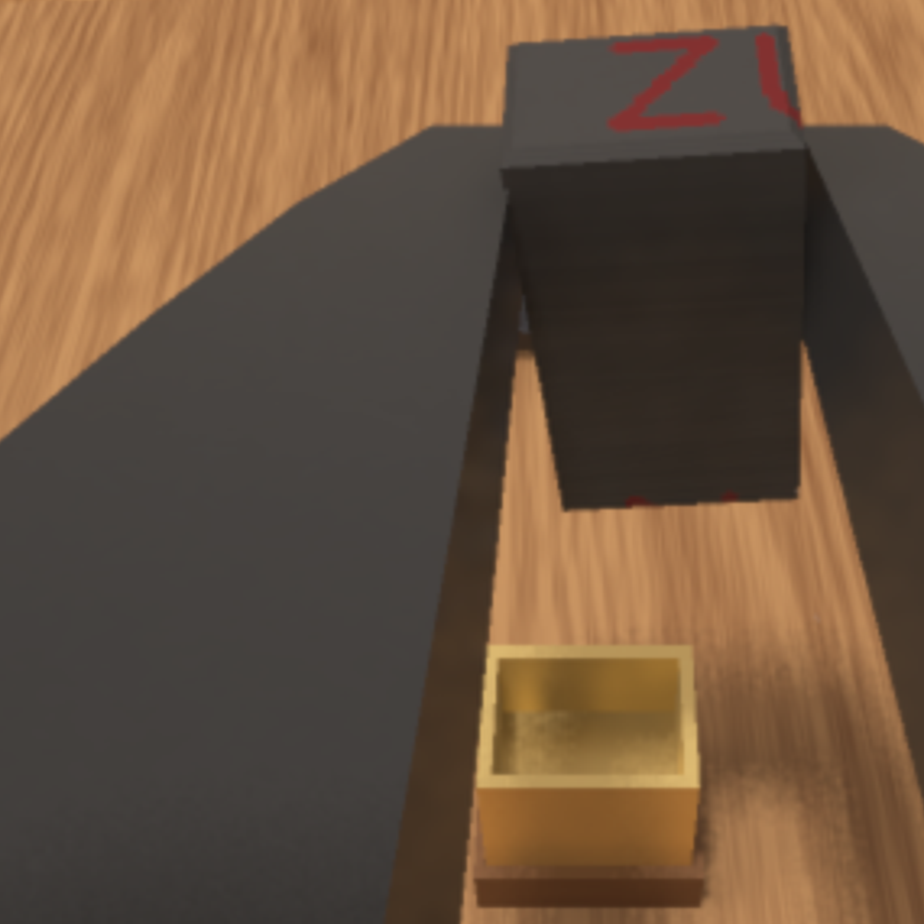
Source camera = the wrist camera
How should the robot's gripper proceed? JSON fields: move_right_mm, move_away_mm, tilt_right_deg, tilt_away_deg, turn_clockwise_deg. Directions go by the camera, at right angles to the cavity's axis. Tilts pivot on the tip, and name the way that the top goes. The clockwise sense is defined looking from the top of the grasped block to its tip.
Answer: {"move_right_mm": -7.0, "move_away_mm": 3.1, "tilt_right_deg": 5, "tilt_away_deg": 1, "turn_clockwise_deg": 0}
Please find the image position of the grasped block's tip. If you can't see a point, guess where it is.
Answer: [678, 450]
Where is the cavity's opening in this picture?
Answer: [588, 714]
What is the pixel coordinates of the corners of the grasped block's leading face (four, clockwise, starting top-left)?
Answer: [575, 406], [776, 395], [787, 497], [574, 508]
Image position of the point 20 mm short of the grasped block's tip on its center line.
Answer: [663, 267]
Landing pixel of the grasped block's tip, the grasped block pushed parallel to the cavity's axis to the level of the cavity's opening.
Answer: [659, 746]
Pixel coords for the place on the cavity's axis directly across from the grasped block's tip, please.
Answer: [586, 414]
